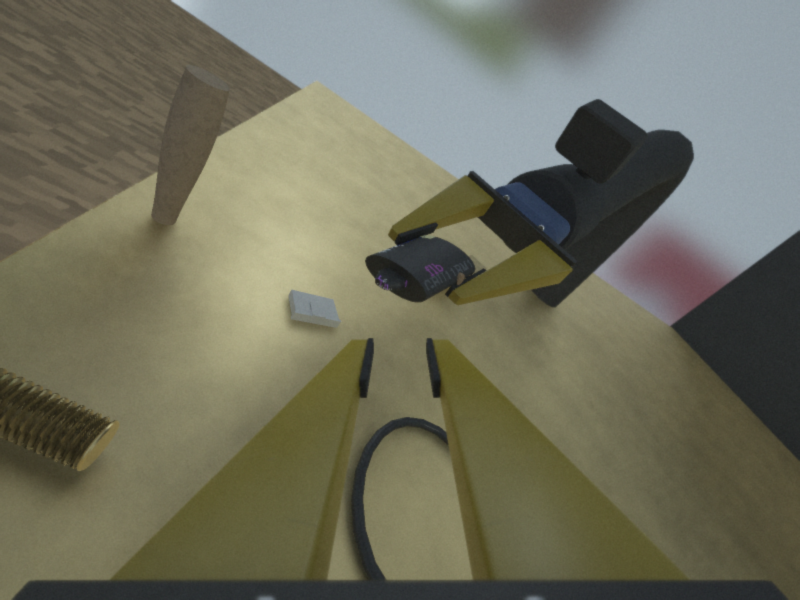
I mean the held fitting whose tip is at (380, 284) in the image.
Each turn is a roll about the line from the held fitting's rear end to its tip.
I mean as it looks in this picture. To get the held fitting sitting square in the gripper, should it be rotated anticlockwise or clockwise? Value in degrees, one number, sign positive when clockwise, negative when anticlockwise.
+17
